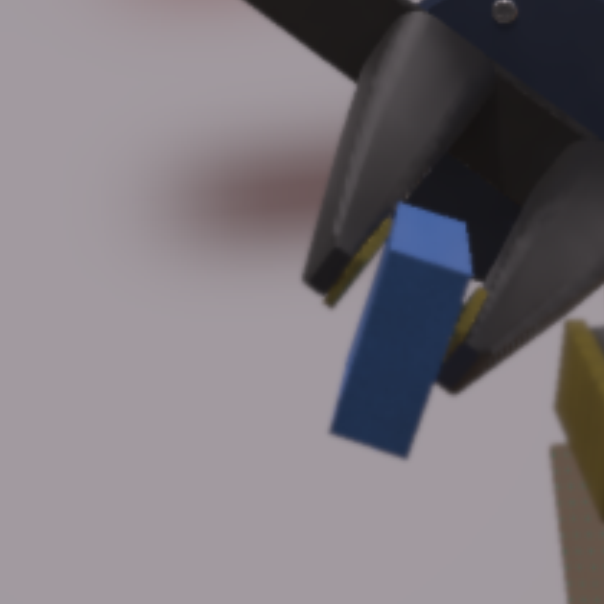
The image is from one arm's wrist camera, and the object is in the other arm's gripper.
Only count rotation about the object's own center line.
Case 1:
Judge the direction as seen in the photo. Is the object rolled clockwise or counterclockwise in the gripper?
Counterclockwise
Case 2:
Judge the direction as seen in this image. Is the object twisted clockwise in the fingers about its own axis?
No
